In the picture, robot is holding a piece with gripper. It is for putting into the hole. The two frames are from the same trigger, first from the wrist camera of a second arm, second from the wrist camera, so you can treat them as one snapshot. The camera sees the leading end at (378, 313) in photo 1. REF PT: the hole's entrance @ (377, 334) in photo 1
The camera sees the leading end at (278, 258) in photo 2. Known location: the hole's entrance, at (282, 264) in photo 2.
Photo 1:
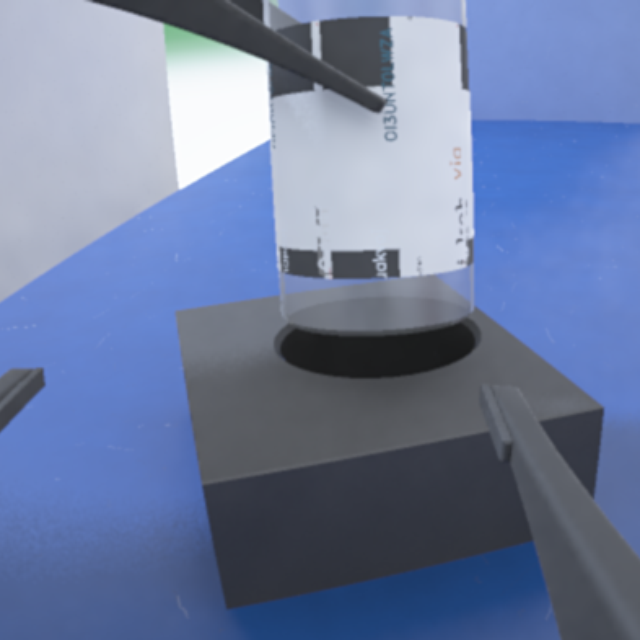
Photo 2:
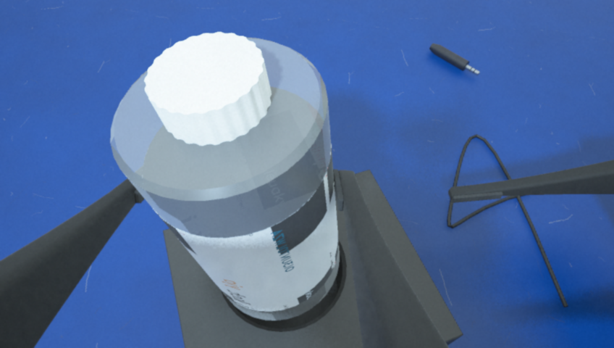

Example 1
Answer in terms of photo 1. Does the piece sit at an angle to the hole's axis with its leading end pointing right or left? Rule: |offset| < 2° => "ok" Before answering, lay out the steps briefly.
Leading end at (378, 313)
50 mm back along its center line: (371, 162)
If it were straight, that would be at (371, 164)
The difference has a component of 0.9 px right
At about 3.16 px/mm, that's 0.9 / 3.16 = 0.3 mm
Its back end leans asin(0.3 / 50) = 0° that way
=> ok
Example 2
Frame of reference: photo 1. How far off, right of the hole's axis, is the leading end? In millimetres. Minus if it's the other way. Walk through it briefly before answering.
Leading end at (378, 313), hole at (377, 334)
Gap along the axis ≈ 6.7 mm
Pushed straight in, it lands at (379, 332)
Its miss has a component of 1.8 px right
Scale that way ≈ 2.98 px/mm
Offset = 1.8 / 2.98 = 0.6 mm
=> 0.6
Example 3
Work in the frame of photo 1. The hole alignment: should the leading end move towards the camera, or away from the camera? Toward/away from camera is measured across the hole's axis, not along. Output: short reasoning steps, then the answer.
Photo 1: leading end at (378, 313), hole at (377, 334)
Photo 2: leading end at (278, 258), hole at (282, 264)
Let g be the gap along the axis, d the offset away from photo 1's camera, and s the offset to the right in photo 1
s ≈ 0.6 mm
In photo 1 it looks 6.9 mm out along the axis: 0.93 g + 0.37 d = 6.9
In photo 2 it looks -2.0 mm across the axis (right is positive): -1.0 d - 0.01 s = -2.0
Solving: g = 6.6 mm, d = 2.0 mm
=> Towards
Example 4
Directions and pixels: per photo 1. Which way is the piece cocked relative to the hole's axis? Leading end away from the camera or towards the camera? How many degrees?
Towards, 8°
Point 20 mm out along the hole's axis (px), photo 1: (374, 277)
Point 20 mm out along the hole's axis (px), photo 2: (282, 249)
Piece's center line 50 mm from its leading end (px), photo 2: (260, 212)
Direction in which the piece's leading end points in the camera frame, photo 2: [0.10, 0.57, 0.82]
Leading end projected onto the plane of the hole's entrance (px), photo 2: (278, 263)
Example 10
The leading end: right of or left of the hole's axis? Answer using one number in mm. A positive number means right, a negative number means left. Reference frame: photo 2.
-2.0
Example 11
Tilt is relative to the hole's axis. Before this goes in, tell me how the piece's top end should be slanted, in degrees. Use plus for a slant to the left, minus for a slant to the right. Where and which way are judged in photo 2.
-8°
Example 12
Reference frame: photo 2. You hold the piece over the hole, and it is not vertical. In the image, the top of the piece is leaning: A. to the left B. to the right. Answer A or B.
A
